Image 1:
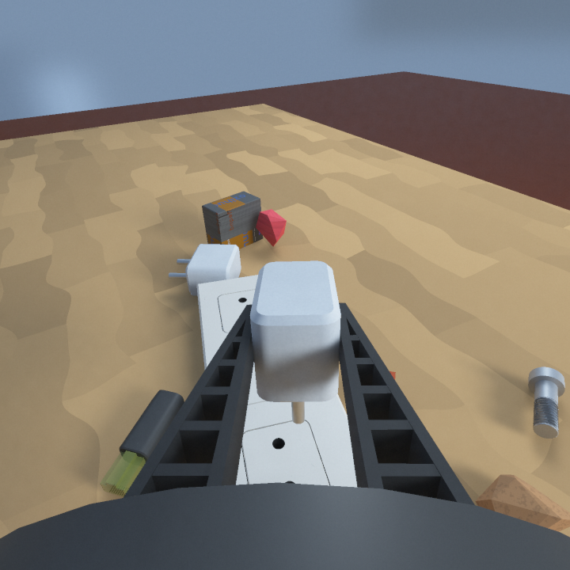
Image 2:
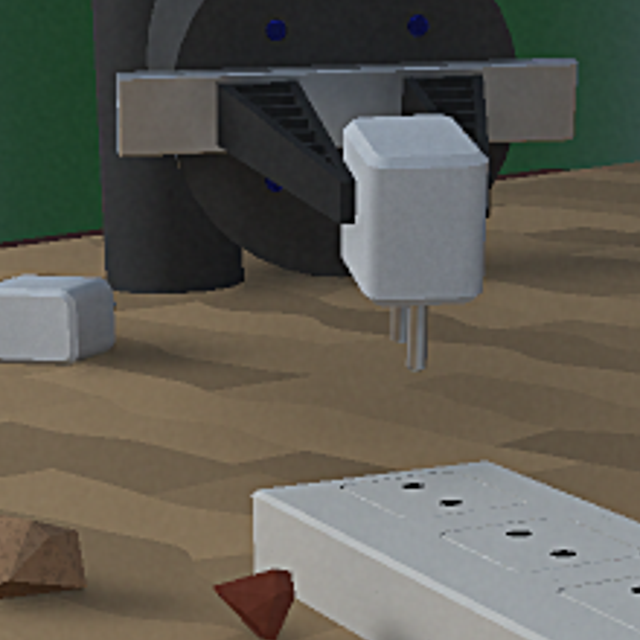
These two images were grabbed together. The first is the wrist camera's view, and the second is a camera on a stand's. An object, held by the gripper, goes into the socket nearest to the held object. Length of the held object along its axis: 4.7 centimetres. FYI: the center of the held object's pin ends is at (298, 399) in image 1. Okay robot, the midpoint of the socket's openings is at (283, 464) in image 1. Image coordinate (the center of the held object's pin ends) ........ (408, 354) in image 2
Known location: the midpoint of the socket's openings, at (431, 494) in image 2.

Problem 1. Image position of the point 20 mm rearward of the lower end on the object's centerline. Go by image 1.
(297, 355)
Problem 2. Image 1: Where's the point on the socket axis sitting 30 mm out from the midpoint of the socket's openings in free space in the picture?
(281, 418)
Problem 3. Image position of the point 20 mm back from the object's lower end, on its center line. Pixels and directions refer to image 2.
(410, 263)
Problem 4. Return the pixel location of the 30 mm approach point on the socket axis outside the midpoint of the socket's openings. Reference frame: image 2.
(430, 359)
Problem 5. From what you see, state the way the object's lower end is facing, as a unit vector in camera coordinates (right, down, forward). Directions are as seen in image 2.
[0.01, 0.88, 0.47]
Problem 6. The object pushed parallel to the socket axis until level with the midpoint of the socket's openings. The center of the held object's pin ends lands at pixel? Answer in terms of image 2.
(410, 501)
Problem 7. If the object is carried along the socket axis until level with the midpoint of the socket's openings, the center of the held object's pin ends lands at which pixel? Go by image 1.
(298, 451)
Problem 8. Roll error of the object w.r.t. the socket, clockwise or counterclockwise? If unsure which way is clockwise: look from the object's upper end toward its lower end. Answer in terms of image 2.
Clockwise
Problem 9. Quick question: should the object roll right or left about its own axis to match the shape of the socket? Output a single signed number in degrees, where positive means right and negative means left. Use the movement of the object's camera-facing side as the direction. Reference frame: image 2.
+15.0
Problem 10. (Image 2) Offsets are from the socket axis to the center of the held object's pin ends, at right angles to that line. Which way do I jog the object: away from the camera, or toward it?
away
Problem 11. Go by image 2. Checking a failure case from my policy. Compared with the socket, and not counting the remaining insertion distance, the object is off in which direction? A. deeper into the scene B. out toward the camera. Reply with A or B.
B
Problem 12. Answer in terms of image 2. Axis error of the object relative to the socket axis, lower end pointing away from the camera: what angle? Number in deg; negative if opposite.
+7.7
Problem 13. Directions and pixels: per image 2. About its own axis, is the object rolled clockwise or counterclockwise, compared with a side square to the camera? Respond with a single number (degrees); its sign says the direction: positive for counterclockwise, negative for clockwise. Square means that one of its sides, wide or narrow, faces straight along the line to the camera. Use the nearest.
+11.0
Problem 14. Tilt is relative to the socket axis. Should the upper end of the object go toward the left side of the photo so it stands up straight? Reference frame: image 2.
Yes
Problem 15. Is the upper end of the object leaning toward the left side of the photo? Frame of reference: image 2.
No
